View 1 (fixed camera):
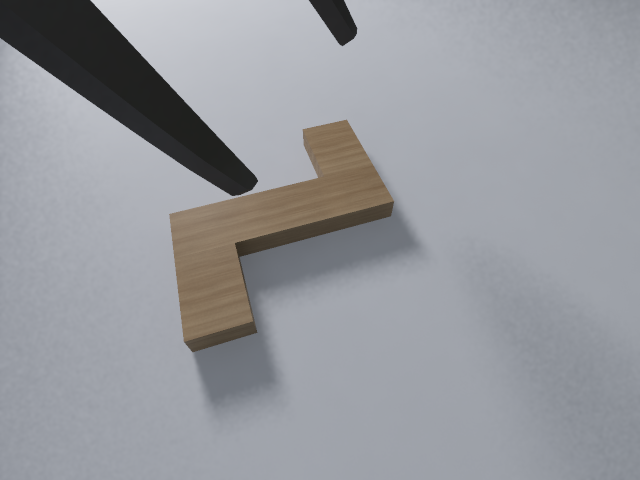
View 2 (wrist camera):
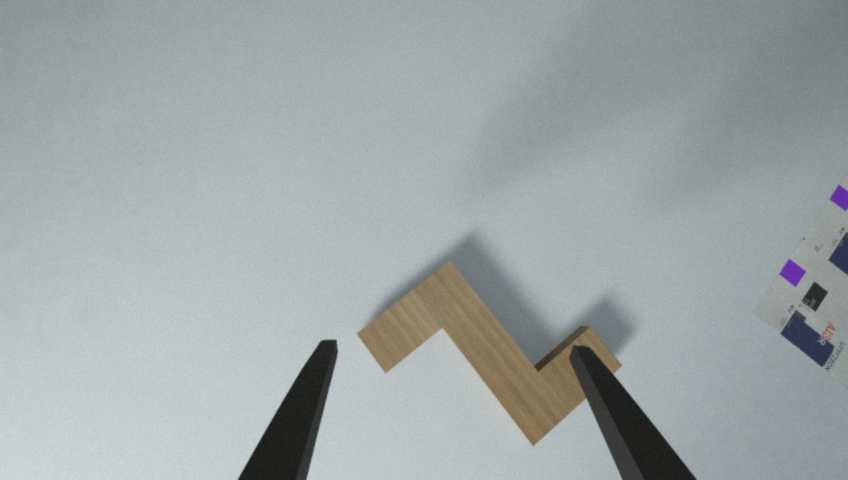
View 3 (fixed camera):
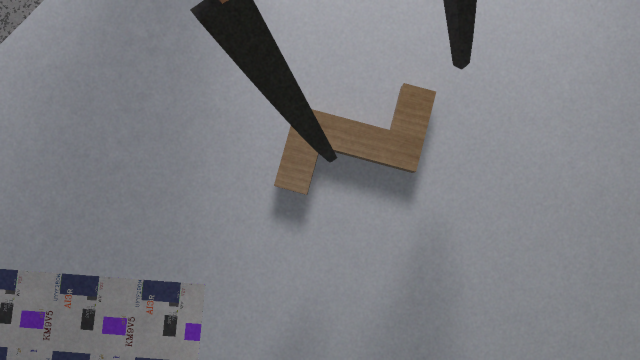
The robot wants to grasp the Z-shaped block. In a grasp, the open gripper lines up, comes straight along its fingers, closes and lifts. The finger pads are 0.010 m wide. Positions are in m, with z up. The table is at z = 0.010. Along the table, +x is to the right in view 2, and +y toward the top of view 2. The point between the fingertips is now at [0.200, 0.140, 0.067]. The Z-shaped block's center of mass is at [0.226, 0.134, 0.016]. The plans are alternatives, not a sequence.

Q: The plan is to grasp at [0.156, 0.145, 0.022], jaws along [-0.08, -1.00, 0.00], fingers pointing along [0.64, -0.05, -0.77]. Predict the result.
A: It slips out of the fingers as they lift.

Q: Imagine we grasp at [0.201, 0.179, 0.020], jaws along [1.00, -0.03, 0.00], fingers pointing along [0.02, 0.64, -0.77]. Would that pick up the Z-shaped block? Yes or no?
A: No

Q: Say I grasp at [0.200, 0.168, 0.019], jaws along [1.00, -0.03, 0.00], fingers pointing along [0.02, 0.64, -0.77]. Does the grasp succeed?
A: No.
